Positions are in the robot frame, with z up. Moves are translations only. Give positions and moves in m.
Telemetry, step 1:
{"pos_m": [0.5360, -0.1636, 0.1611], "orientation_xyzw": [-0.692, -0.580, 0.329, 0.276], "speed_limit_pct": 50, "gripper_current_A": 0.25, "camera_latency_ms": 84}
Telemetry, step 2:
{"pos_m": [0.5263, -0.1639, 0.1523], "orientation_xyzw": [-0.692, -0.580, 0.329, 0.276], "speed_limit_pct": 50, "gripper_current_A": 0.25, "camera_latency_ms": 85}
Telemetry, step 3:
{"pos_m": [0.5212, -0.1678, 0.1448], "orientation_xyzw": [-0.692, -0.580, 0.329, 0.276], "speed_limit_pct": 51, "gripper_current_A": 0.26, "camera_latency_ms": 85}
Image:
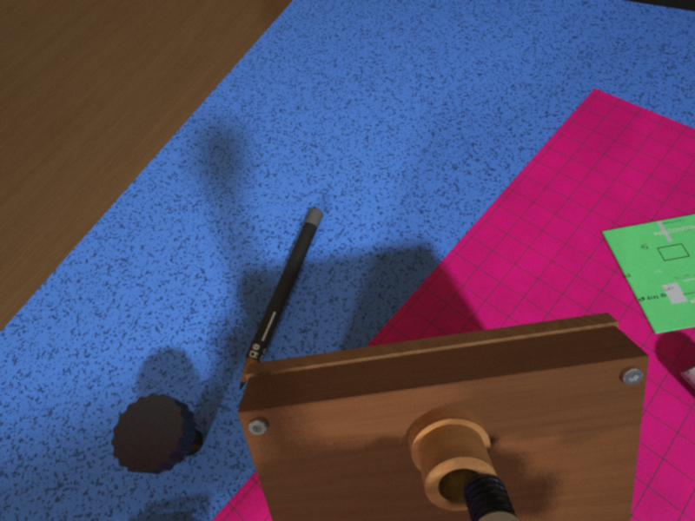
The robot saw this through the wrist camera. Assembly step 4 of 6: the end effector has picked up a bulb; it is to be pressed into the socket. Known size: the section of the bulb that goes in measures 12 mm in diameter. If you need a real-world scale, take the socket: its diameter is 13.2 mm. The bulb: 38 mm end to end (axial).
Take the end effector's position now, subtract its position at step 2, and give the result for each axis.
[-0.0051, -0.0039, -0.0075]

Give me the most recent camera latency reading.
85 ms

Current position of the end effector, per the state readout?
[0.5212, -0.1678, 0.1448]
